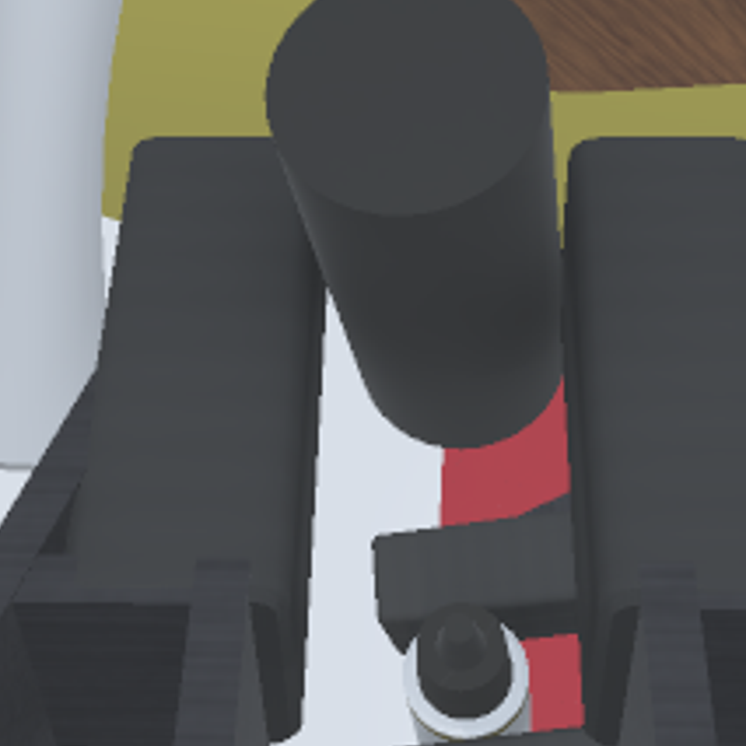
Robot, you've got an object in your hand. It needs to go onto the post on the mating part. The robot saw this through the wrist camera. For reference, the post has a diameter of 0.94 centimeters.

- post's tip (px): (458, 627)
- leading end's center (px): (462, 351)
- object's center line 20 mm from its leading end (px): (431, 205)
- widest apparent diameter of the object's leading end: 208 px
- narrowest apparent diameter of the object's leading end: 192 px
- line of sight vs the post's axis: 17 degrees
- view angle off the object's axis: 21 degrees
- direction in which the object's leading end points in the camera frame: [0.12, 0.40, 0.91]
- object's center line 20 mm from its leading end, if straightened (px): (445, 175)
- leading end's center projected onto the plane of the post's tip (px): (493, 655)
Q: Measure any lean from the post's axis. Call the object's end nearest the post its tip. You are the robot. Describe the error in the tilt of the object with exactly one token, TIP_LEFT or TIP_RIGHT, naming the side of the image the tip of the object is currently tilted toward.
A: TIP_RIGHT
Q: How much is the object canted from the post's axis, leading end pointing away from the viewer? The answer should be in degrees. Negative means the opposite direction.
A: 4
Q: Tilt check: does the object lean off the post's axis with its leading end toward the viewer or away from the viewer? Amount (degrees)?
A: away, 4 degrees
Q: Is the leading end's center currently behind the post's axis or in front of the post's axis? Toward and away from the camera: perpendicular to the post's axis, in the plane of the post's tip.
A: in front
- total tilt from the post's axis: 5 degrees
